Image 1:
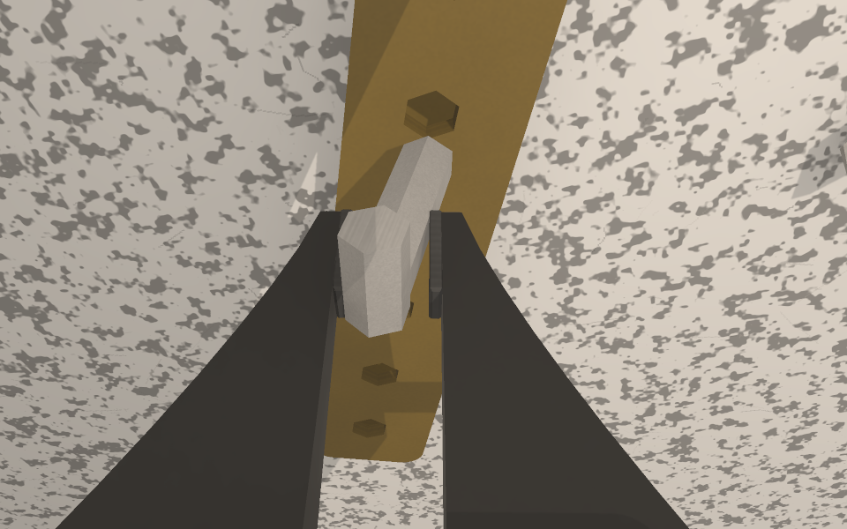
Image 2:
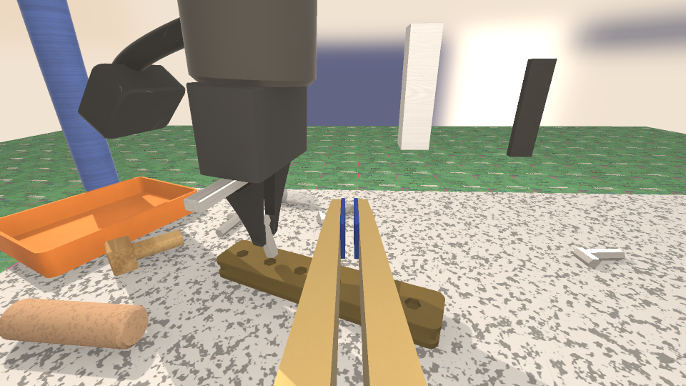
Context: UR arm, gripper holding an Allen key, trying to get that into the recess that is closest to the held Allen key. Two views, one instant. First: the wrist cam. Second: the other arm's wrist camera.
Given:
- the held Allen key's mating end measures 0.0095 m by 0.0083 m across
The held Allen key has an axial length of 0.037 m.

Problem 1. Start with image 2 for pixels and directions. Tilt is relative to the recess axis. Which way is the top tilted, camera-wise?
Toward the camera.
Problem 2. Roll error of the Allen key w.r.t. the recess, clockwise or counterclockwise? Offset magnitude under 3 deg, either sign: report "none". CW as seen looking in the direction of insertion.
counterclockwise
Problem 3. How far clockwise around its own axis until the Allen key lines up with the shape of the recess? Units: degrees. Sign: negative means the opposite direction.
9
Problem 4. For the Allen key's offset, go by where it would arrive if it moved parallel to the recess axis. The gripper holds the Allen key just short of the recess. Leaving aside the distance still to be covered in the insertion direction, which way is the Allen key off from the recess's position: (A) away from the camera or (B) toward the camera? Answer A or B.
B
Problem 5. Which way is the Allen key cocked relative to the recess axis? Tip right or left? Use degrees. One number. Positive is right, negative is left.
9
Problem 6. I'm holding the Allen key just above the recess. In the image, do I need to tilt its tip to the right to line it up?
No
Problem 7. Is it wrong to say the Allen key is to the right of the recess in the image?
No
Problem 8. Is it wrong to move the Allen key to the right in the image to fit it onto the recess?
Yes
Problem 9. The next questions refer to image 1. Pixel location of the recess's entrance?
(431, 115)
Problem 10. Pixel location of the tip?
(428, 157)
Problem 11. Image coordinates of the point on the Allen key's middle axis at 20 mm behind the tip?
(398, 233)
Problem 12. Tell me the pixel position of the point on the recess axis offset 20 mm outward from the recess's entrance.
(432, 191)
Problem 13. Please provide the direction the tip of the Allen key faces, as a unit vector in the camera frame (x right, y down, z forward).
[0.23, -0.67, 0.70]
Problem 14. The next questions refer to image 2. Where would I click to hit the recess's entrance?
(270, 261)
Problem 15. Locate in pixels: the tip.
(272, 254)
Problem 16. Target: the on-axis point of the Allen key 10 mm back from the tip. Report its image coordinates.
(269, 244)
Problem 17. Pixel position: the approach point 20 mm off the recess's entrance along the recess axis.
(267, 238)
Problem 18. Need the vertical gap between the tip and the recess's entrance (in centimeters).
0.77 cm
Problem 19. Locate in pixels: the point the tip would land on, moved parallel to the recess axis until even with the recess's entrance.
(273, 262)
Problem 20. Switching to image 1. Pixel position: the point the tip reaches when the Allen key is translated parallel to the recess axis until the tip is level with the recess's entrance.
(428, 130)
